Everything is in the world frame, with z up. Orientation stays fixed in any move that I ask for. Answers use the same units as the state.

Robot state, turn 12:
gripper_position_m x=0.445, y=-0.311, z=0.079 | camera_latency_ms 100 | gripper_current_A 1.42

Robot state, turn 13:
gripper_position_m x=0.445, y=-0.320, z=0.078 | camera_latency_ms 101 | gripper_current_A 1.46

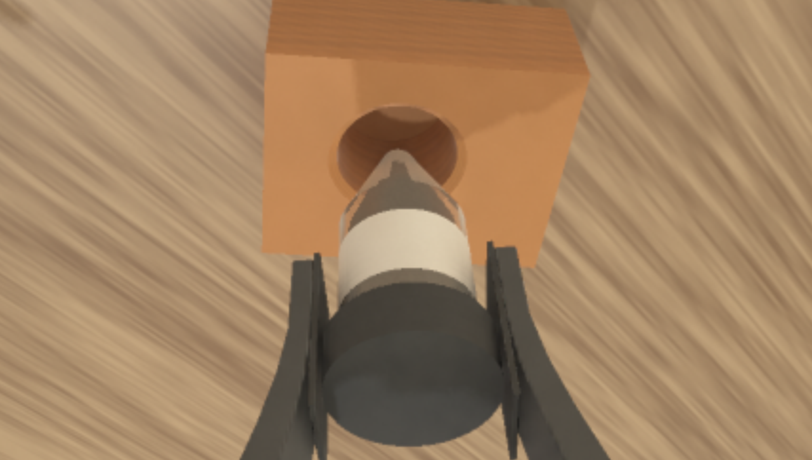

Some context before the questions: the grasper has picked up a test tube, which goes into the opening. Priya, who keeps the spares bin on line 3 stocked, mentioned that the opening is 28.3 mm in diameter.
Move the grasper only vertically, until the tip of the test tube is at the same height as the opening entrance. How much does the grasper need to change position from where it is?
x=0.000, y=0.000, z=-0.010
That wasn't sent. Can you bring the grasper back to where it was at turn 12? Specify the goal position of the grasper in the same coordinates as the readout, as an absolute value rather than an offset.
x=0.445, y=-0.311, z=0.079
